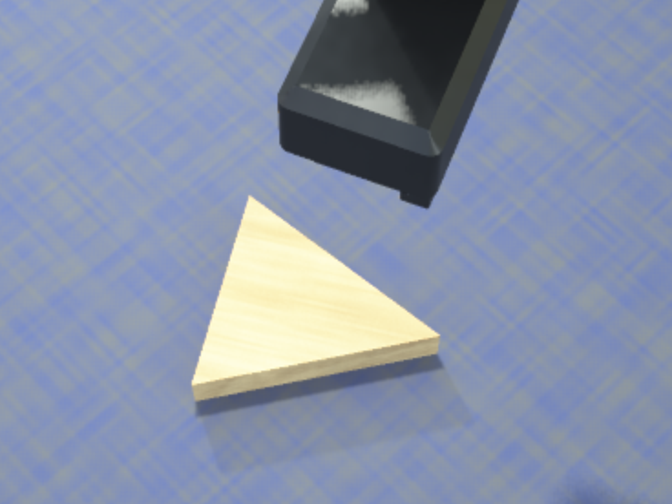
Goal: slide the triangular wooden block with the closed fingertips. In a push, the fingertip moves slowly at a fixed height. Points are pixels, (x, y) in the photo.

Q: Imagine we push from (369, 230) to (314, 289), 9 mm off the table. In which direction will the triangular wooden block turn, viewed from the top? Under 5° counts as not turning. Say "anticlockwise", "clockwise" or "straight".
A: straight
